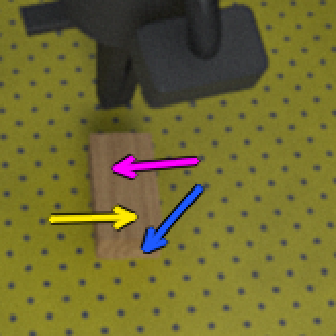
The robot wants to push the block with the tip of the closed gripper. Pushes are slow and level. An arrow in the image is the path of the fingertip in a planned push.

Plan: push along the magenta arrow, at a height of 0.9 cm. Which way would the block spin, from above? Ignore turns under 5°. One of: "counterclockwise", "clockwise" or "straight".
counterclockwise
